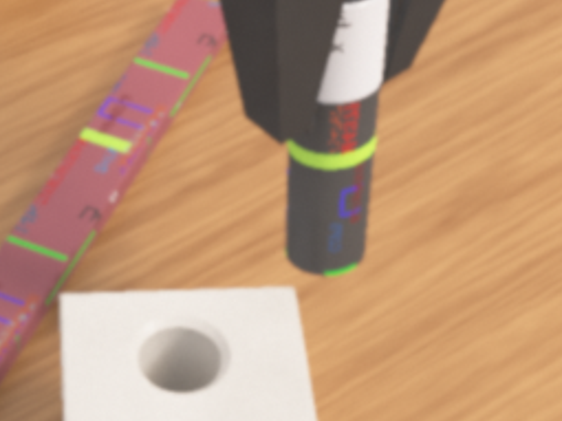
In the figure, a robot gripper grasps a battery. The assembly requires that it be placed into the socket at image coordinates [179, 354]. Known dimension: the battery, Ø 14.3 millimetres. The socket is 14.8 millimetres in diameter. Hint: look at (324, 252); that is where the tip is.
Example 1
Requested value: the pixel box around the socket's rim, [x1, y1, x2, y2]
[137, 321, 222, 388]

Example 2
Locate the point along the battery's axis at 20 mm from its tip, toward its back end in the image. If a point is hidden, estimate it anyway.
(330, 156)

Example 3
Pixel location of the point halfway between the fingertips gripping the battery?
(327, 98)

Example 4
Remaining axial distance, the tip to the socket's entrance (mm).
2.4 mm

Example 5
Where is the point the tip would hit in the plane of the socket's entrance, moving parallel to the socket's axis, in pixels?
(322, 261)

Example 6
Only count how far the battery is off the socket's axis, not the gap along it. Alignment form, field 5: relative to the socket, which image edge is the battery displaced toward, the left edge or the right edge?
Right edge

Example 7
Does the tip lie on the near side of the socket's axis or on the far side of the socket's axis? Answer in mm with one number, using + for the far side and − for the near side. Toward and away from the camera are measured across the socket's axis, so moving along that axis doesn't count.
26.1

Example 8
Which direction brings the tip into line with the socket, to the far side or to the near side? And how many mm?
26.1 mm to the near side

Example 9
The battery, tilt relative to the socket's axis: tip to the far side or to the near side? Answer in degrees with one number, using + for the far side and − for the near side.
-8

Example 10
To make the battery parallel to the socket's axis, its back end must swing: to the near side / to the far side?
Near side

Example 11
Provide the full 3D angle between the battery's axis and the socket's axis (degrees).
10
